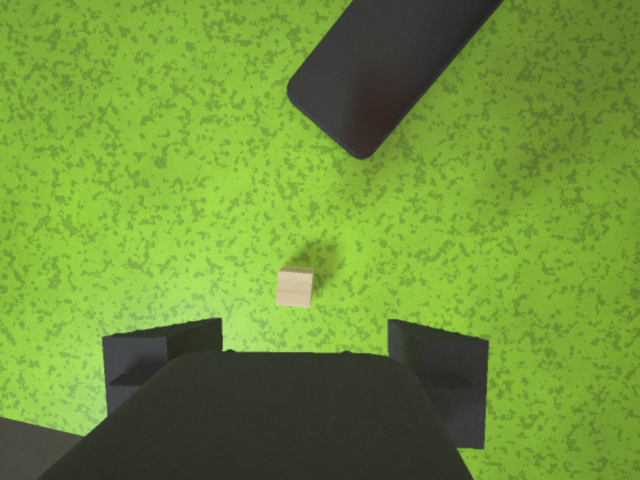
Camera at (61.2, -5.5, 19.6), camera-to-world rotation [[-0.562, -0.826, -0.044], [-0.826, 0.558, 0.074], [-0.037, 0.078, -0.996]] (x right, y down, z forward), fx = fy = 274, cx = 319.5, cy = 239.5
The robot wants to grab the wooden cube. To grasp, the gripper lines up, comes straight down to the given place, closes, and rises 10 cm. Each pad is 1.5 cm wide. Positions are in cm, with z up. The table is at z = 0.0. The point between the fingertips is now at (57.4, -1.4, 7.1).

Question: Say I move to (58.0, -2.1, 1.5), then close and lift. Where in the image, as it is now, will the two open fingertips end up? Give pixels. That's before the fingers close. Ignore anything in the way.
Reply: (259, 286) and (374, 286)

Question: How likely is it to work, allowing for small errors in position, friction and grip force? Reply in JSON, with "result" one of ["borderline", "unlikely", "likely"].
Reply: {"result": "likely"}

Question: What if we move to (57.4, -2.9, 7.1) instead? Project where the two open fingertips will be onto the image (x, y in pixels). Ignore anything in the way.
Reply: (248, 316) and (415, 317)

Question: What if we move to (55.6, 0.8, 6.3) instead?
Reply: (215, 378) and (367, 380)
